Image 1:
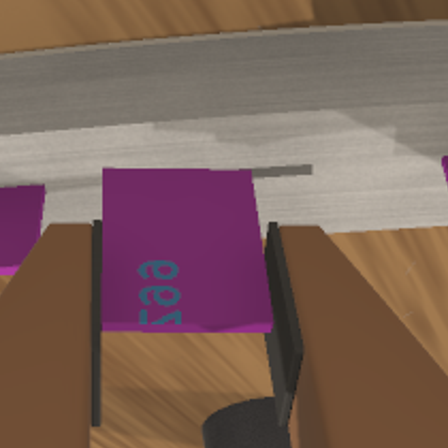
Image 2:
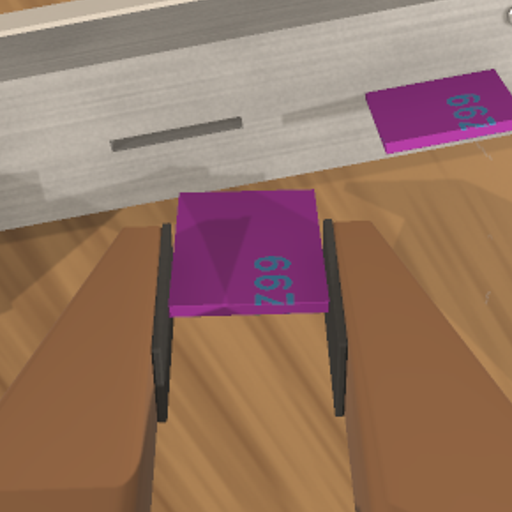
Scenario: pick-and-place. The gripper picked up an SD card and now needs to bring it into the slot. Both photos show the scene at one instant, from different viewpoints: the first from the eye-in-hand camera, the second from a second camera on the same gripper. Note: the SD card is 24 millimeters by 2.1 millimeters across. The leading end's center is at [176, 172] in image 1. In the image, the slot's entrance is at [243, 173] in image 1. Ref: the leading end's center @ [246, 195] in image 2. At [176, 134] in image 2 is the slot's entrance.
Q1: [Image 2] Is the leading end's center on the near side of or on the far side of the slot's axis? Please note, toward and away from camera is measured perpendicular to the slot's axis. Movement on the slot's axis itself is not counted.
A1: Far side
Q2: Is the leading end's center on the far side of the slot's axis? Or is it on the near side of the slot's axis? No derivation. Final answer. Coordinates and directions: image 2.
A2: Far side
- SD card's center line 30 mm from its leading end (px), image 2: [249, 301]
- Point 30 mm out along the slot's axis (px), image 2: [175, 225]
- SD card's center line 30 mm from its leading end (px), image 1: [187, 317]
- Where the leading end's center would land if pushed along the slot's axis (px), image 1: [176, 135]
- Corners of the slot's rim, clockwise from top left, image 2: [109, 140], [240, 116], [243, 127], [112, 152]
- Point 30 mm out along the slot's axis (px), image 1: [252, 307]
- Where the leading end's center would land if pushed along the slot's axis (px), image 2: [244, 169]
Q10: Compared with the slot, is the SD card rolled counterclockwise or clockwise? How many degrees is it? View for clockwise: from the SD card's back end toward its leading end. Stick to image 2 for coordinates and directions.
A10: Clockwise, 9 deg
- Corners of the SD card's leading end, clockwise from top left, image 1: [102, 167], [251, 168], [249, 178], [102, 176]
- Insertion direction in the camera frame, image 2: [-0.09, -0.40, 0.91]
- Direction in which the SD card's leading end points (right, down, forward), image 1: [0.00, -0.74, 0.67]
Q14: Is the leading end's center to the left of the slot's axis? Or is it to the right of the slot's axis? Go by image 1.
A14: Left
